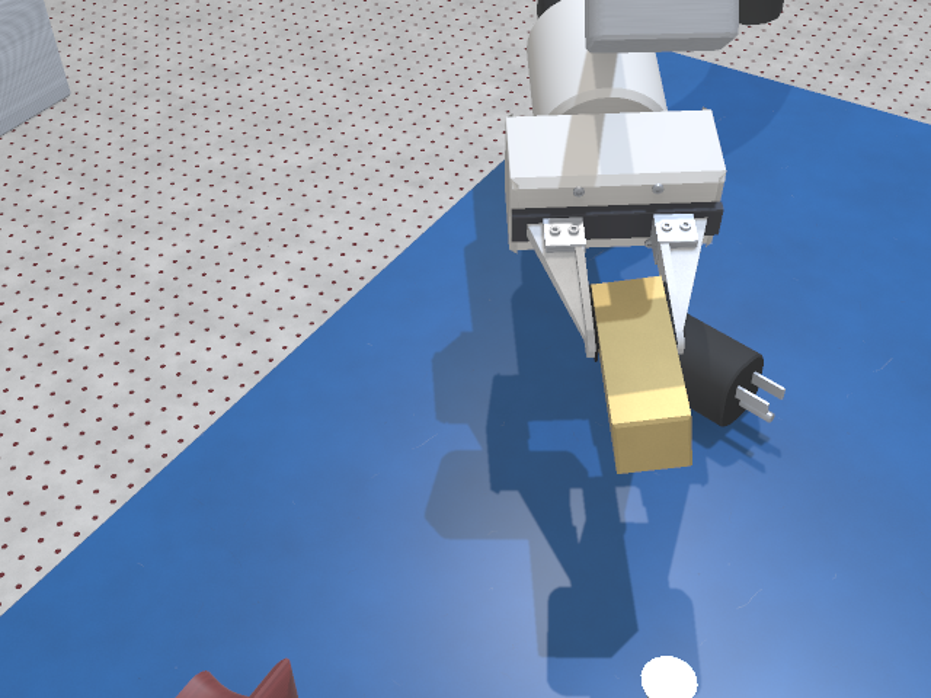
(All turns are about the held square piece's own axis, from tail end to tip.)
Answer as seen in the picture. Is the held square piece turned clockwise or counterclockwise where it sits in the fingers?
Counterclockwise
